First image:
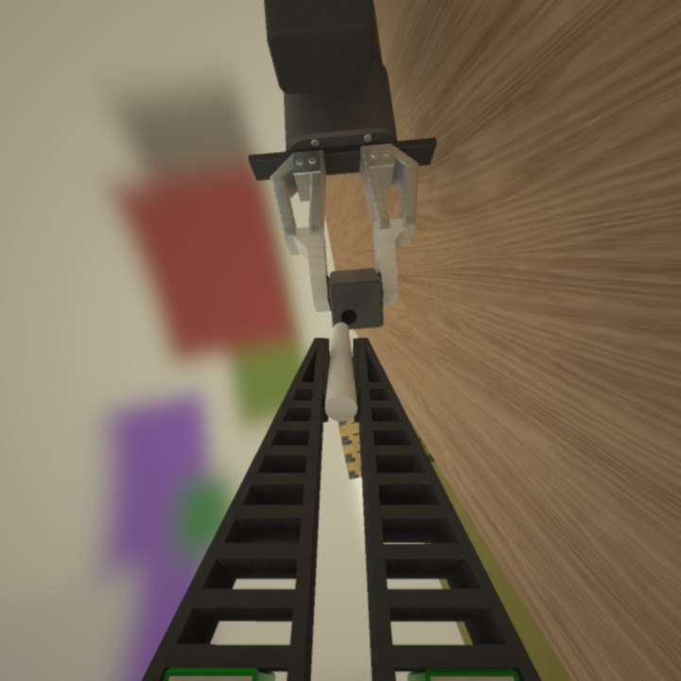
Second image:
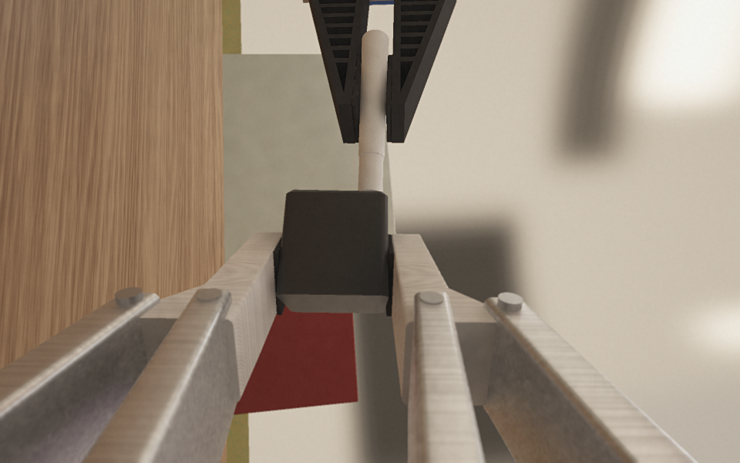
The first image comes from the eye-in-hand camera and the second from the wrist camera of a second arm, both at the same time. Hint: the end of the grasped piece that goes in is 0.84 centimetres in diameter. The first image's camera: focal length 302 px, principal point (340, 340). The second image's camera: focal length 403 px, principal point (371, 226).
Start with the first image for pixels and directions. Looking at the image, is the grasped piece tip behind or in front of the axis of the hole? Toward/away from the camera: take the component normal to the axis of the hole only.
Behind
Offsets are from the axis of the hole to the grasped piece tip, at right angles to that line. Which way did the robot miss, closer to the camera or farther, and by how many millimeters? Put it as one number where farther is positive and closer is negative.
+3 mm
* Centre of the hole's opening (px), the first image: (348, 317)
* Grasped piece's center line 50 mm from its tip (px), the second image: (374, 75)
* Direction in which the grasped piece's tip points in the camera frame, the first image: [0.00, -0.42, 0.91]
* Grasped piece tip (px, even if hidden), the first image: (341, 329)
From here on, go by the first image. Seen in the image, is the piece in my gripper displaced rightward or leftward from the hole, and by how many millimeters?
Leftward, 5 mm
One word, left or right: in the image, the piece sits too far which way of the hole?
left
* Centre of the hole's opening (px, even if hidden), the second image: (355, 215)
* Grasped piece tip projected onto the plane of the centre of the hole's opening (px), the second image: (369, 219)
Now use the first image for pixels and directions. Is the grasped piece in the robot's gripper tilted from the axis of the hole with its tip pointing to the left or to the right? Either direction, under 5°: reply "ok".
ok
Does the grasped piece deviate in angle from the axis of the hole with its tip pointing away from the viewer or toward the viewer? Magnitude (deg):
Away, 1°
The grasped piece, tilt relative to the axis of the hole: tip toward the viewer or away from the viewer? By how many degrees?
Away, 1°
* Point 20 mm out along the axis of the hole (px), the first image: (350, 331)
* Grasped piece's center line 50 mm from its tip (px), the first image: (341, 380)
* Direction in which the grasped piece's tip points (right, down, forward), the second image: [-0.03, 0.94, -0.35]
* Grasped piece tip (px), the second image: (370, 194)
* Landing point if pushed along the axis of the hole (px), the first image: (340, 322)
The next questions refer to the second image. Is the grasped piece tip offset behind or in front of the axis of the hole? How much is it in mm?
Behind, 3 mm
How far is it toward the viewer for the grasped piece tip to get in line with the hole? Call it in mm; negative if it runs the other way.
3
